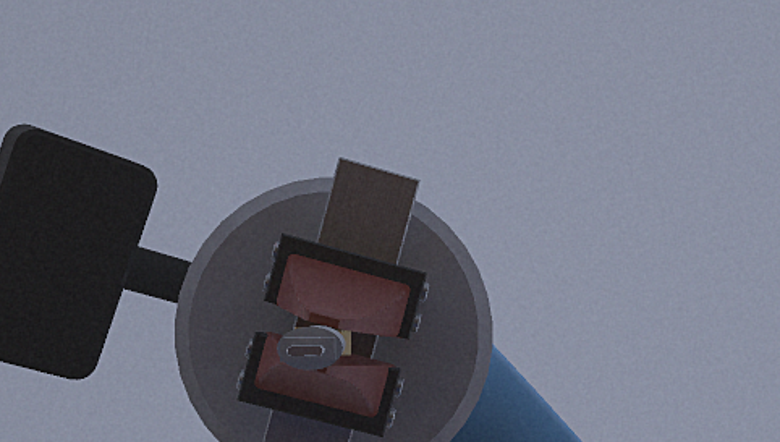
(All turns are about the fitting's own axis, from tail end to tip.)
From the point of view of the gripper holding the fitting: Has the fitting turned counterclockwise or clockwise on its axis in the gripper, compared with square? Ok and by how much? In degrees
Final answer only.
Clockwise, 16 degrees
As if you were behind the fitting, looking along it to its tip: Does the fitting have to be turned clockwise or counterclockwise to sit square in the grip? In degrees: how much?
Counterclockwise, 16 degrees
